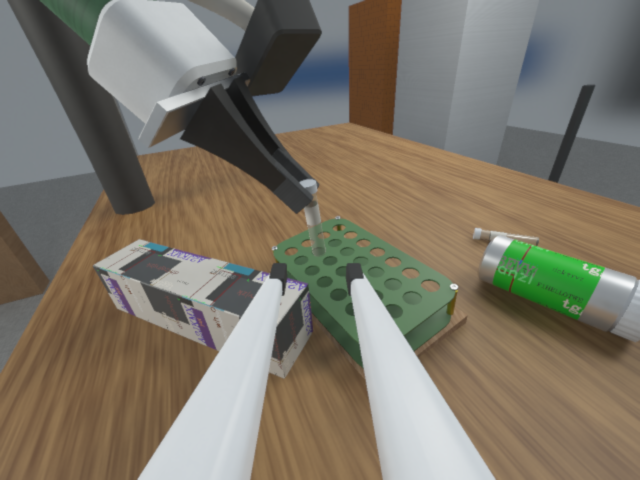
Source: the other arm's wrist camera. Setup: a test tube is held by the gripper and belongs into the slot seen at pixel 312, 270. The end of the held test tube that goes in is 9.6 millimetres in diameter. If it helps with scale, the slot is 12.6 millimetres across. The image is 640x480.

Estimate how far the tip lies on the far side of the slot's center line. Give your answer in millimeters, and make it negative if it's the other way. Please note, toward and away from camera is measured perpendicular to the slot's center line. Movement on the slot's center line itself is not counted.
-9.5
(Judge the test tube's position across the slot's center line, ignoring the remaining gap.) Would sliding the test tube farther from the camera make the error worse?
No
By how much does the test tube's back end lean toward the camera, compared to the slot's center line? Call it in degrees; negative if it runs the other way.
0
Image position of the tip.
(319, 253)
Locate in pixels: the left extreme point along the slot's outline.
(304, 271)
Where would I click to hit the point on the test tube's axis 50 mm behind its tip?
(308, 191)
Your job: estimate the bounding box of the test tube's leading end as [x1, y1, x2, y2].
[313, 249, 325, 256]
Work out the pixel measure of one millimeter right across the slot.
1.2
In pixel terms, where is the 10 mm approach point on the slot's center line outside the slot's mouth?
(310, 260)
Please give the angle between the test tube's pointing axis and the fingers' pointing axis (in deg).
38 degrees
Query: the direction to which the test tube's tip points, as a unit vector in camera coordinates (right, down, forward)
[0.15, 0.81, 0.57]
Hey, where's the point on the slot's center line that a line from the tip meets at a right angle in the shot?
(307, 247)
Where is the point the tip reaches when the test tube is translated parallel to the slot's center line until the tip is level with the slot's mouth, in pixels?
(323, 276)
